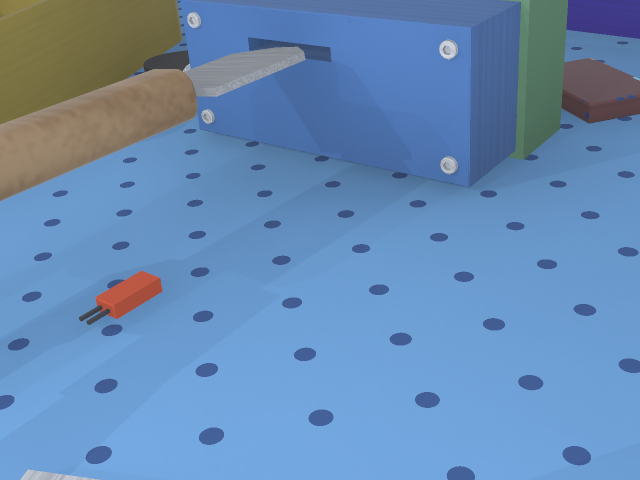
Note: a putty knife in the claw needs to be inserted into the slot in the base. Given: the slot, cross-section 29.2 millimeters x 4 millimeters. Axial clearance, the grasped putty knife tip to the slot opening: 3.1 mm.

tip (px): (286, 48)
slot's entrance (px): (288, 49)
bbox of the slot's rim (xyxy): [247, 37, 331, 62]
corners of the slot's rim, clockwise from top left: (247, 37), (330, 47), (331, 62), (249, 50)
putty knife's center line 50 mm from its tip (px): (145, 104)
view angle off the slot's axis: 42.2°
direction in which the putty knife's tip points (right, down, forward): [0.64, -0.40, 0.66]
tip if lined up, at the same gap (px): (281, 52)
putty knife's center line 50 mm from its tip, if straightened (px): (152, 105)
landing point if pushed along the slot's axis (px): (293, 46)
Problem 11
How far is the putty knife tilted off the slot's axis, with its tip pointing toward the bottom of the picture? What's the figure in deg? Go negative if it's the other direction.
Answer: 1.0
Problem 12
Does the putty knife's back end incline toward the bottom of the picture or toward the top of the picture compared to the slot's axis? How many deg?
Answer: up, 1.0°
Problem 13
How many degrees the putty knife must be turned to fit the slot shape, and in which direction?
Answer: 8.2° clockwise
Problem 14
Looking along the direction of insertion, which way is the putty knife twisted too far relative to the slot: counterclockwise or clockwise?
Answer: counterclockwise
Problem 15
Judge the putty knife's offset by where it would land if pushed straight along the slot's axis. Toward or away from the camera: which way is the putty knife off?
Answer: Toward the camera
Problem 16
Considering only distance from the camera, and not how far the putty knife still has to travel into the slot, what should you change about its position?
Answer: Move it farther from the camera
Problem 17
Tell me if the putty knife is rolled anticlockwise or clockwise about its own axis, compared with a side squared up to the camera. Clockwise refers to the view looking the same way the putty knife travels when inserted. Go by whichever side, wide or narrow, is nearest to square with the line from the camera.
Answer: clockwise
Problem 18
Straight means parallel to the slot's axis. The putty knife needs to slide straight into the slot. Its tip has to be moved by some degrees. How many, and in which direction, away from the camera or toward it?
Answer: 3.0 degrees, away from the camera.
